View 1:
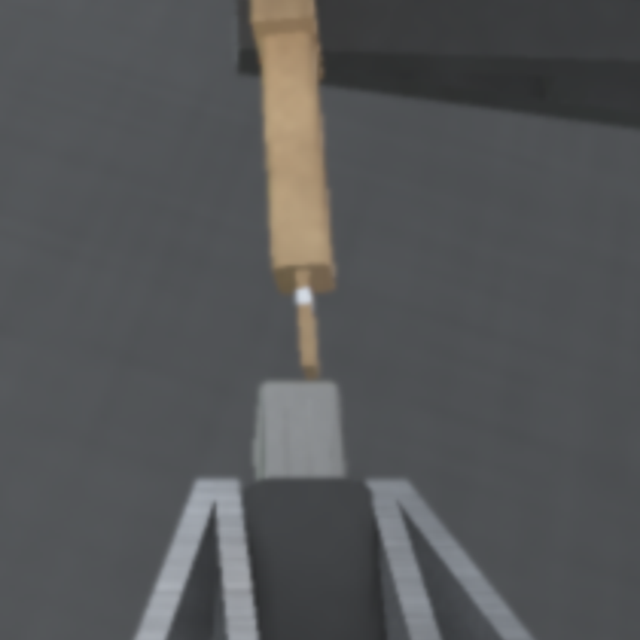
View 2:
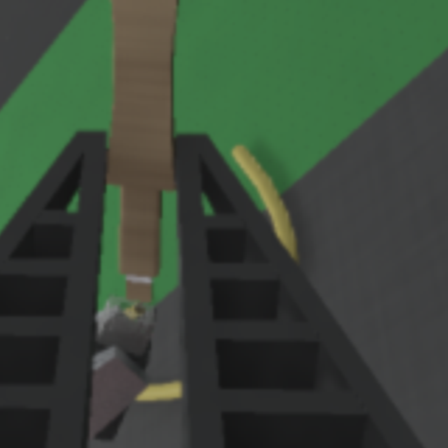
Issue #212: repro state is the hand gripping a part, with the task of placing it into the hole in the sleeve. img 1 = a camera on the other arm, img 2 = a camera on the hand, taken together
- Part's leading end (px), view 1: (310, 372)
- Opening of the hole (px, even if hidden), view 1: (295, 413)
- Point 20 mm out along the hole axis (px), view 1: (278, 174)
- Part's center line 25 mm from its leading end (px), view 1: (287, 37)
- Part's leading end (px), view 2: (139, 300)
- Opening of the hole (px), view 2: (133, 308)
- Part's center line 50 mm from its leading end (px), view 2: (144, 28)
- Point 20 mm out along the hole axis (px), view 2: (171, 218)
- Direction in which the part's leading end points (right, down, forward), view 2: [-0.02, 0.86, 0.50]
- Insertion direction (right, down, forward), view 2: [-0.32, 0.81, 0.50]
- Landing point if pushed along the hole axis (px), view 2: (133, 313)
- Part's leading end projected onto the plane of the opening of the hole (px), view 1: (313, 413)

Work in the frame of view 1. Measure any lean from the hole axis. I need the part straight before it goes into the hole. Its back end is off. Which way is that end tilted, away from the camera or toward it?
Toward the camera.

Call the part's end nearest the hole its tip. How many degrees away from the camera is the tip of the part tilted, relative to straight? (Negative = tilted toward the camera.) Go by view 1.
17.4°

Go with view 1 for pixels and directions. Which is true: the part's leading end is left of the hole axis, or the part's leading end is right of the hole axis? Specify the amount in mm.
Right, 1.2 mm

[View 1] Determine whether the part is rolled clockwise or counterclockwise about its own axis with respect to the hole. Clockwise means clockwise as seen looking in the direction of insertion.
Clockwise

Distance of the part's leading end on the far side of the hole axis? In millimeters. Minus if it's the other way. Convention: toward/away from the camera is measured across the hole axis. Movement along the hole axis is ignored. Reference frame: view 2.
-1.2

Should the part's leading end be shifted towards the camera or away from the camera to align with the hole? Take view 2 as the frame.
Away
